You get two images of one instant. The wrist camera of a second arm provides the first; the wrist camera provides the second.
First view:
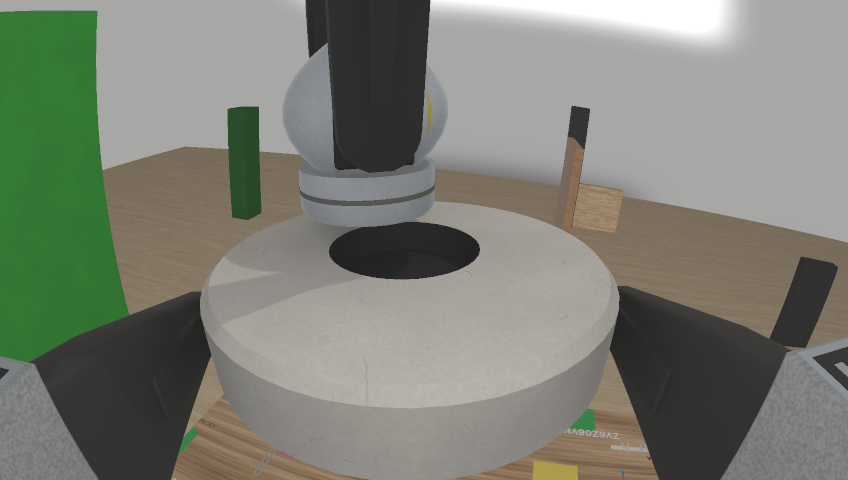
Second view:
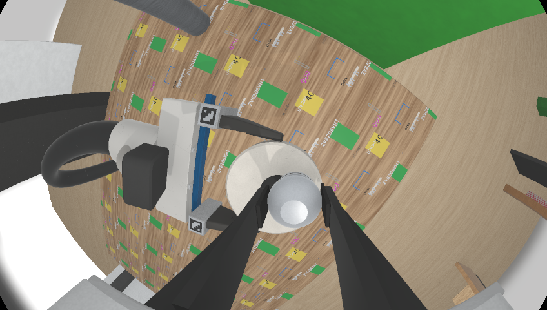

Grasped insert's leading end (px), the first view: x=368, y=206
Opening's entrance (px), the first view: x=404, y=246
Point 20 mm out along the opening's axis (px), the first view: x=403, y=146
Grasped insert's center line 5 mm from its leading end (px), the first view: x=367, y=184
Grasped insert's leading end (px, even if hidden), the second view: x=295, y=190
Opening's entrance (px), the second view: x=278, y=193
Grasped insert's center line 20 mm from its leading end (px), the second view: x=294, y=201
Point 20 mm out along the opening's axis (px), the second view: x=275, y=204
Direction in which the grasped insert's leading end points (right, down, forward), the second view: [0.13, -0.18, 0.97]
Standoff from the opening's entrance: 5 mm
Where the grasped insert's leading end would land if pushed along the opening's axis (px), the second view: x=295, y=187
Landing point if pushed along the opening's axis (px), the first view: x=368, y=227

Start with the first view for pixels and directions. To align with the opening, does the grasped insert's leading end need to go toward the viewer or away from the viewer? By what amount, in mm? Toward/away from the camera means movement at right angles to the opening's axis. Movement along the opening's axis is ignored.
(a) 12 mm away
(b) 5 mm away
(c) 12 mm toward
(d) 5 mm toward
c

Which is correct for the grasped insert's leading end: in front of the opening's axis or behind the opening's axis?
Behind
